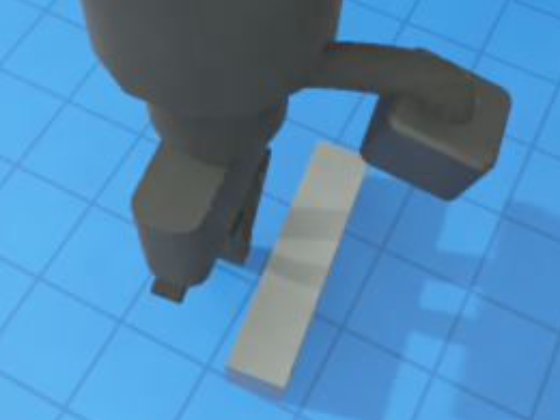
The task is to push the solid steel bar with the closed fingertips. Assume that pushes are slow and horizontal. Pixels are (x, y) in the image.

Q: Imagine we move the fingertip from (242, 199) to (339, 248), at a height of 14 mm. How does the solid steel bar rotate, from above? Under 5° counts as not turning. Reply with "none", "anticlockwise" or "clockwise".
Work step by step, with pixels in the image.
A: In the image, it goes mostly right.
The center of mass is at (300, 265).
The push's line passes above the center of mass.
Pushing right, above the center of mass, turns it clockwise.
Answer: clockwise
